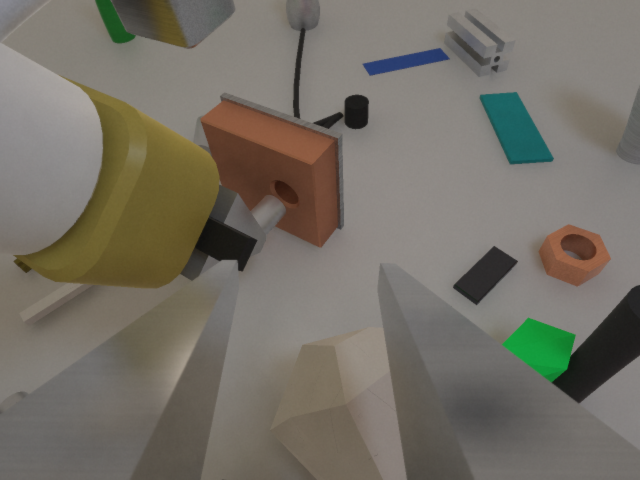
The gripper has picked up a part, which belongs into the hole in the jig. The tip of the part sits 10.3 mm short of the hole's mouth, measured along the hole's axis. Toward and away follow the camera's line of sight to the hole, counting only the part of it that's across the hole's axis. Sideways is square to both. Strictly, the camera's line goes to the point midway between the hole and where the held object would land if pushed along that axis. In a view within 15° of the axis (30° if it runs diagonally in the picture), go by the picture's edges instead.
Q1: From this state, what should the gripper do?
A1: It's lined up and straight, so slide it straight in.
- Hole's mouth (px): [284, 194]
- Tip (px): [275, 205]
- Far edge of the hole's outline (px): [279, 200]
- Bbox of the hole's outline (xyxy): [272, 182, 296, 206]
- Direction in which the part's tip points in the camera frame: [0.55, -0.68, 0.50]
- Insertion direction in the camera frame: [0.54, -0.68, 0.50]
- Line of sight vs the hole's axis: 59°
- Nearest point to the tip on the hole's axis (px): [274, 205]
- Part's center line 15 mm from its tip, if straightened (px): [260, 221]
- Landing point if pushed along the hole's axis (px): [284, 194]
